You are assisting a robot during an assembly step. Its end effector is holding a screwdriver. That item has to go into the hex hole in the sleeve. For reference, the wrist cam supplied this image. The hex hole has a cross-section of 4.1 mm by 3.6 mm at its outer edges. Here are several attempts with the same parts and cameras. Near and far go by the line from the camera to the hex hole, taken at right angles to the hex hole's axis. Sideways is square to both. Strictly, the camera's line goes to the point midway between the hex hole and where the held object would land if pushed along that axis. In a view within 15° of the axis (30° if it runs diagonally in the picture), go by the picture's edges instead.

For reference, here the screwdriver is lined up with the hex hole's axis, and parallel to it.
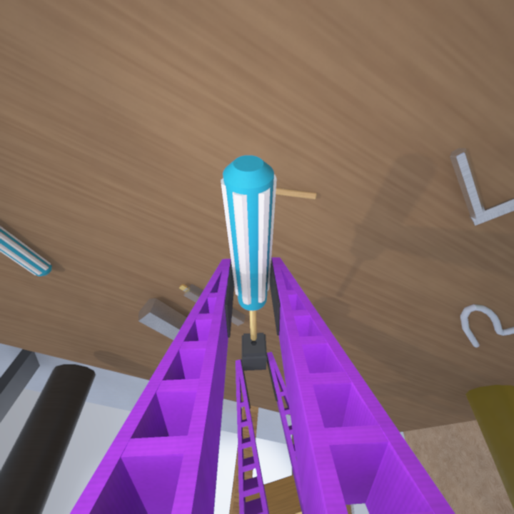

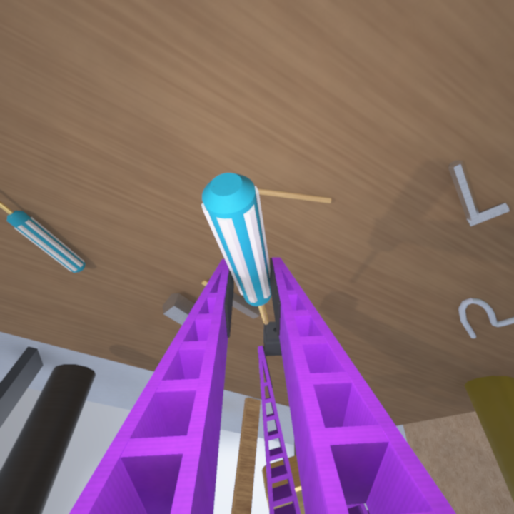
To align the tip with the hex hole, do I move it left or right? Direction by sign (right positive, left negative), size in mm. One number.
7.3

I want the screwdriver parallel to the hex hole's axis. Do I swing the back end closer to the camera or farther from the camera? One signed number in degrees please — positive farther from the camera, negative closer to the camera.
9

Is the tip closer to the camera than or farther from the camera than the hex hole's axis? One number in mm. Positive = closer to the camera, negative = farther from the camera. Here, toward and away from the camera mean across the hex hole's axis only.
6.3

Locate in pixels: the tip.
(266, 322)

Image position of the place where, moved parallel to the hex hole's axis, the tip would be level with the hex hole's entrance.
(265, 336)

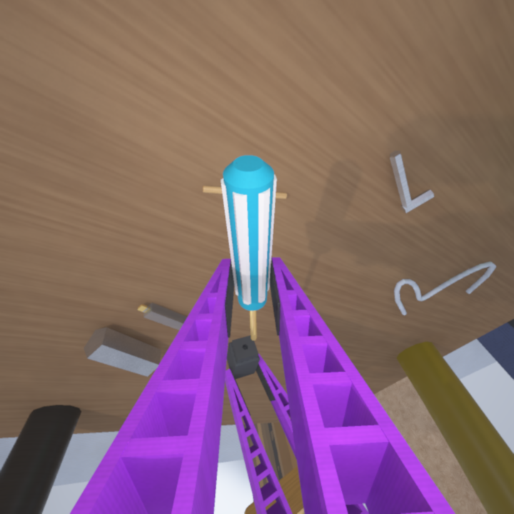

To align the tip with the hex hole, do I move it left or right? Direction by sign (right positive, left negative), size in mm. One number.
-3.8

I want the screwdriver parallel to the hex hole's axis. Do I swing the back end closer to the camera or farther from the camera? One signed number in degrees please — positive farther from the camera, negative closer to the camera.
6

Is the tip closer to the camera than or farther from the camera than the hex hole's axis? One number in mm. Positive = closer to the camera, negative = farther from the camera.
-3.9

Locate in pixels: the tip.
(253, 338)

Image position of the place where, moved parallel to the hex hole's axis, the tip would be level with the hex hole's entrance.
(252, 343)

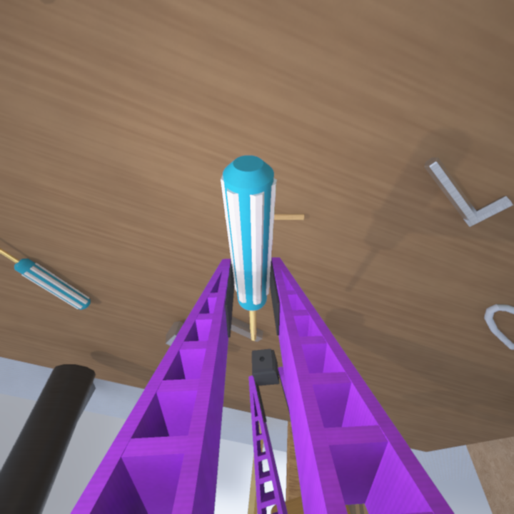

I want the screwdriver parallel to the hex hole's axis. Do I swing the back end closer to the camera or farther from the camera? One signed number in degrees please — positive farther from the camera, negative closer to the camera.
6

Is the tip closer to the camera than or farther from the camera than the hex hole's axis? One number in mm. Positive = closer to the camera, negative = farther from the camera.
-3.8

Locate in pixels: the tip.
(253, 338)

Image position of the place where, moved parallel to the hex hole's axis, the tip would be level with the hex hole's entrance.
(260, 354)

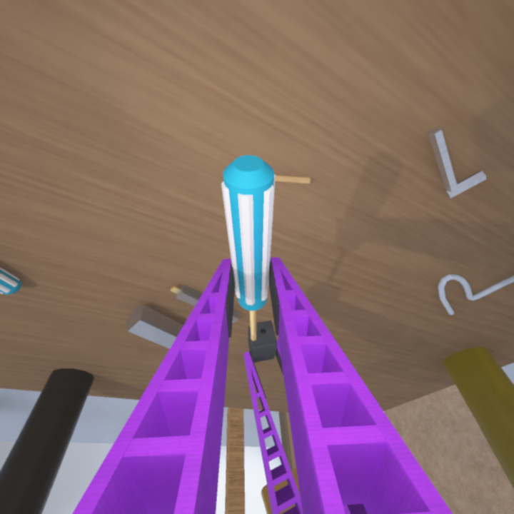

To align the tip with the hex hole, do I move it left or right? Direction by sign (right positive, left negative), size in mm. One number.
5.6

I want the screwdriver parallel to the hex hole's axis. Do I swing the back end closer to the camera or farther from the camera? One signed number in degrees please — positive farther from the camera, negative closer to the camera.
1

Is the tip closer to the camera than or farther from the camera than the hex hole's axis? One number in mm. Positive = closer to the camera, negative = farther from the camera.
6.2

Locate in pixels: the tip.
(253, 338)

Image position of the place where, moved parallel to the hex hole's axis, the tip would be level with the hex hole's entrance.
(253, 339)

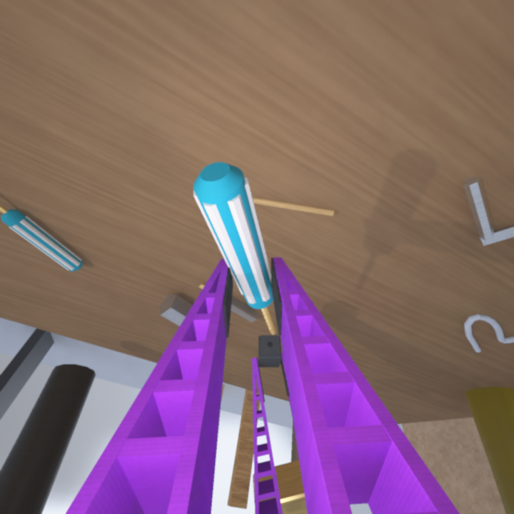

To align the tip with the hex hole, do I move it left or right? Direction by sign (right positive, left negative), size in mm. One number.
-1.0

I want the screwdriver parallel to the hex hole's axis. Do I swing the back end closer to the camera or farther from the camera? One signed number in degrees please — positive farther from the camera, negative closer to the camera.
2

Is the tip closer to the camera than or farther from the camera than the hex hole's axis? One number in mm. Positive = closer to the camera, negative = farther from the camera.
0.3

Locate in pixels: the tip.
(273, 332)

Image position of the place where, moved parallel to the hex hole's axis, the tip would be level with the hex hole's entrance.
(271, 345)

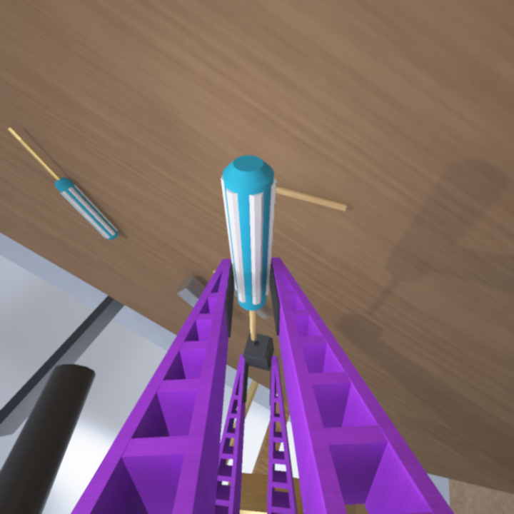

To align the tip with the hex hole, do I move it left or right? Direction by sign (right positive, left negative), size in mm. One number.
0.9

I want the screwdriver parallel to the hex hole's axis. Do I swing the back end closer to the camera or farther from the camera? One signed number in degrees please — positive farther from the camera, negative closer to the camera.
-1

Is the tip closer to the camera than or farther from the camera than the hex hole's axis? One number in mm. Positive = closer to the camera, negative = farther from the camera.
-0.6

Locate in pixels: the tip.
(253, 338)

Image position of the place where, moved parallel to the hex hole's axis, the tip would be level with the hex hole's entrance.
(255, 343)

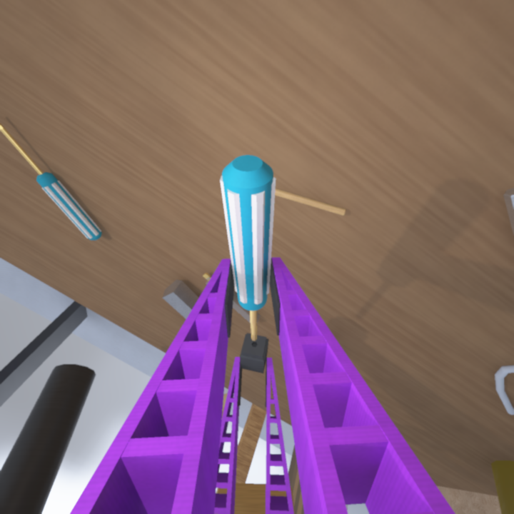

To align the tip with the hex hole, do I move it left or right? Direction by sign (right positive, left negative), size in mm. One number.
0.1

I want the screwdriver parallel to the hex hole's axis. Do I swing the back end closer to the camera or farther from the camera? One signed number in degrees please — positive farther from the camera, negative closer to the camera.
0

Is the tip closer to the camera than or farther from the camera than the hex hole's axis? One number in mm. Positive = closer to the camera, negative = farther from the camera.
0.1

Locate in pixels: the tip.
(254, 338)

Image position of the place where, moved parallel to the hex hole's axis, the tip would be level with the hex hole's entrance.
(254, 344)
